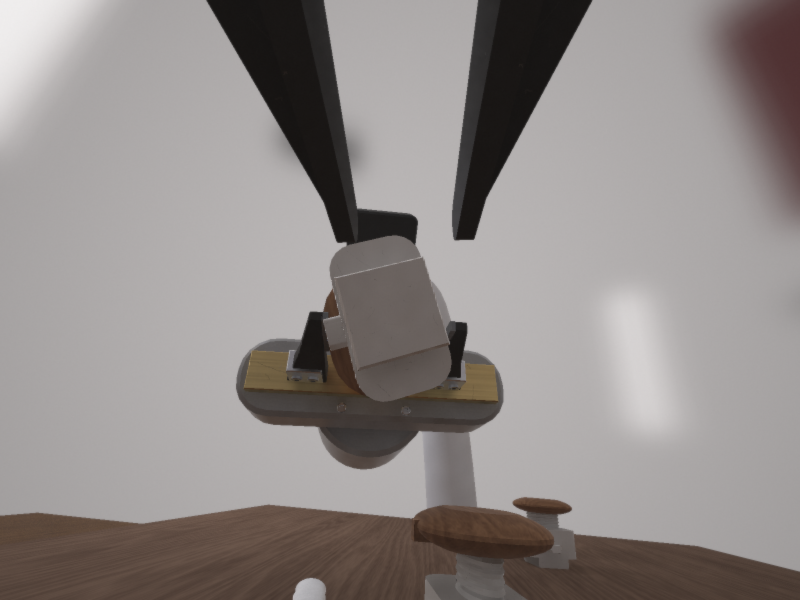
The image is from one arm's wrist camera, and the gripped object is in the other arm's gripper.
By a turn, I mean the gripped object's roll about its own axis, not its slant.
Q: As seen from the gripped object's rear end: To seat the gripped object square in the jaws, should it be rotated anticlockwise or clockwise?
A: Anticlockwise
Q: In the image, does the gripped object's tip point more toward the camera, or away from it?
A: Toward
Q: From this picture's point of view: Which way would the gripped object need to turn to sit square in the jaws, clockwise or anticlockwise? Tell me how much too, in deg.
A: Clockwise, 19°
